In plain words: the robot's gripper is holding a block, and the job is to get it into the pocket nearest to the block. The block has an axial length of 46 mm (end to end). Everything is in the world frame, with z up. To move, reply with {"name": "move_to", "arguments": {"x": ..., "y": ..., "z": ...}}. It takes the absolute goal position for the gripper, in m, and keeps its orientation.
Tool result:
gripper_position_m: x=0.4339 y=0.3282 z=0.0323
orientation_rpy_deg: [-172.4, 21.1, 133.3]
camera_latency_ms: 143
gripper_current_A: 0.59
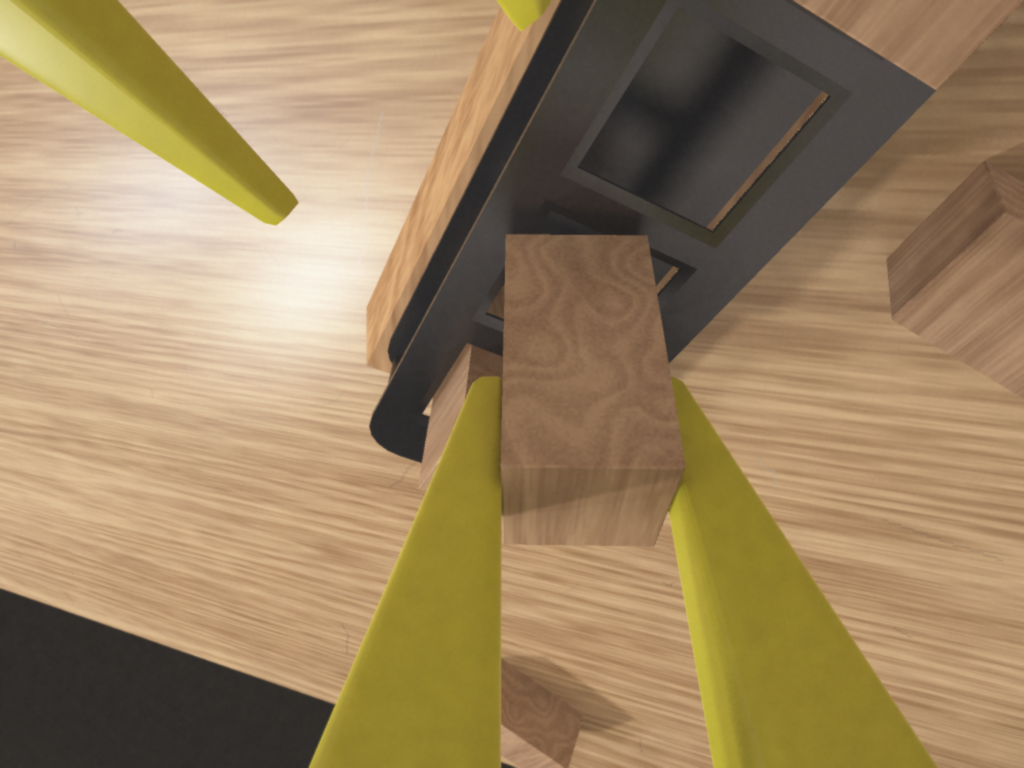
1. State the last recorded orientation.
[-172.4, 21.1, 133.3]
